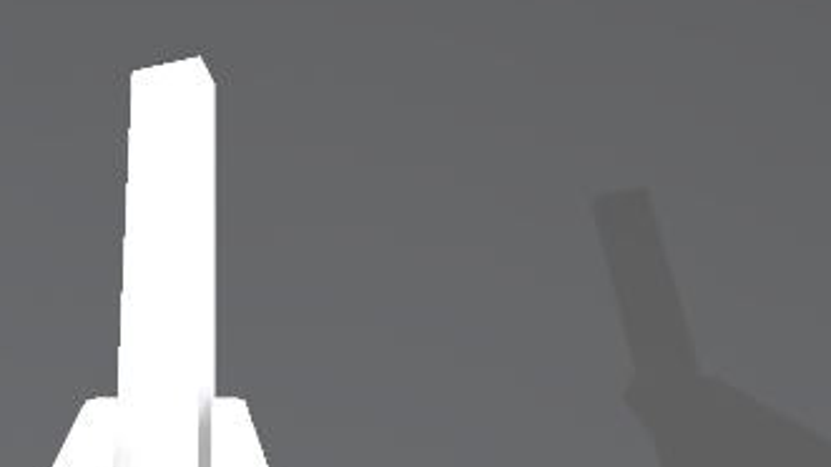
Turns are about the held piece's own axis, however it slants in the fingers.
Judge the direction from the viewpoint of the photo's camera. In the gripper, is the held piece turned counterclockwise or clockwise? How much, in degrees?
19° counterclockwise

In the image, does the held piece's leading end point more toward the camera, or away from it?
away
